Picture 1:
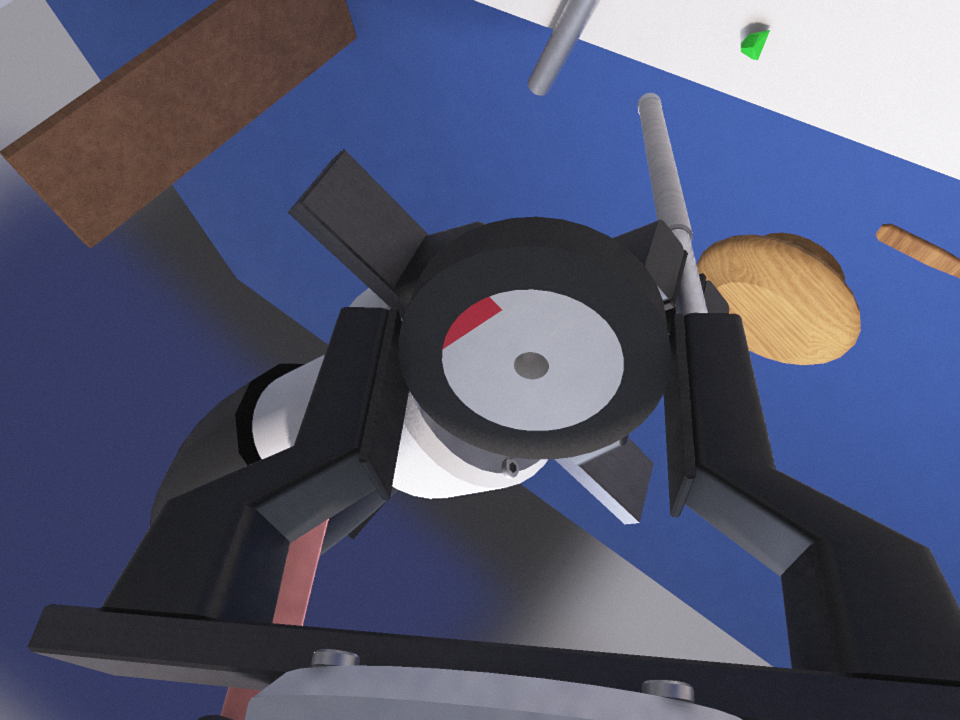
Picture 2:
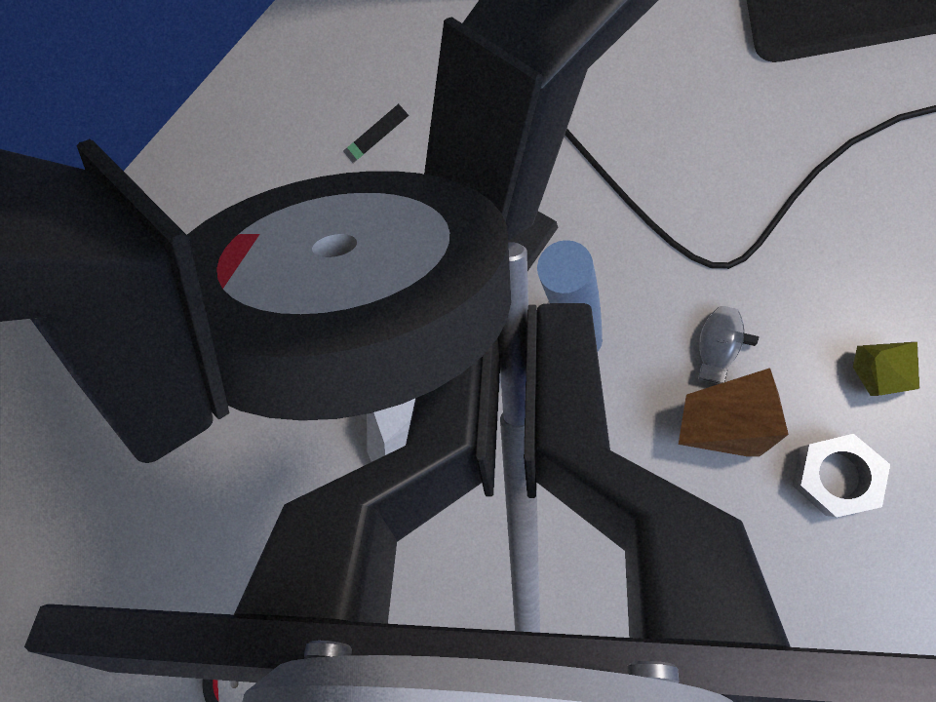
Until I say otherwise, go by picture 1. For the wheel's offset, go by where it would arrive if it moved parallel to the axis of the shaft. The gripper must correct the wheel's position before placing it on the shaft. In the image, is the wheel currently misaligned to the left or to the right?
To the left
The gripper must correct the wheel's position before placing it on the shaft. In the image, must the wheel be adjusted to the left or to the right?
To the right
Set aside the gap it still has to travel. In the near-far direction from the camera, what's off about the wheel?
It's too near the camera.
